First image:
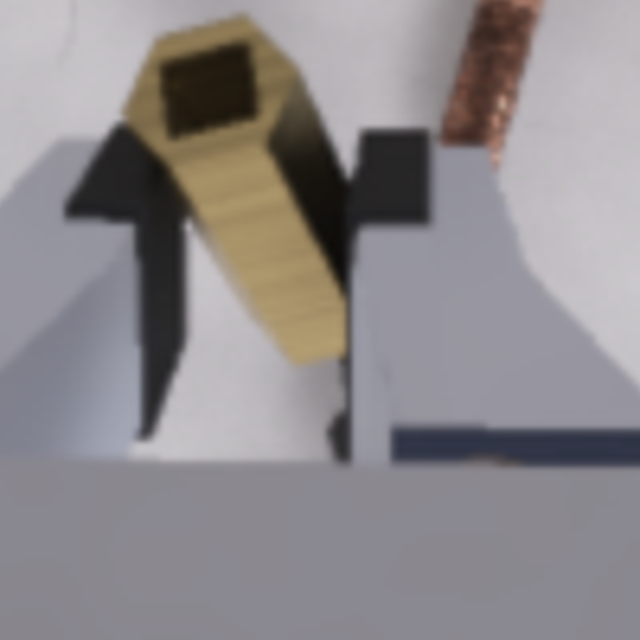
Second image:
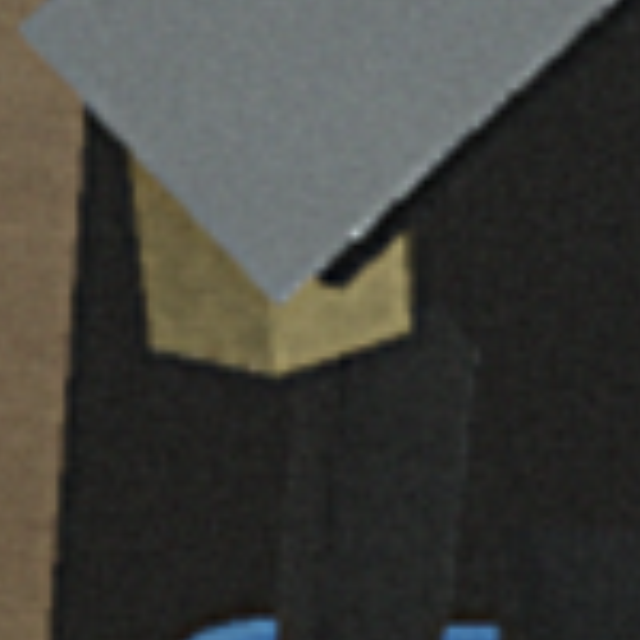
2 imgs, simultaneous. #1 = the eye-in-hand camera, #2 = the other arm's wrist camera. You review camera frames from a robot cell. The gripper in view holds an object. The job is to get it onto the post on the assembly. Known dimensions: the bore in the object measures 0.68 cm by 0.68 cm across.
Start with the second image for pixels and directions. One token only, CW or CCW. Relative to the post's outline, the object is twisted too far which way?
CW
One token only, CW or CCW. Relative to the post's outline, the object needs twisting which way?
CCW
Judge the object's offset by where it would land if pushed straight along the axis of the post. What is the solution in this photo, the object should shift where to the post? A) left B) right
B
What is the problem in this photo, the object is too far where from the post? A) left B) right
A
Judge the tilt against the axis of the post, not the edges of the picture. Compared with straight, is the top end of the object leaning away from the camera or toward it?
Toward
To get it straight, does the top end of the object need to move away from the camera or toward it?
Away
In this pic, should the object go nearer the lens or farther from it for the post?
Farther
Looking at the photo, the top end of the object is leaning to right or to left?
left
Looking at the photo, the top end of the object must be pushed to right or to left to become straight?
right
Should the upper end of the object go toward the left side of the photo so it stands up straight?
No
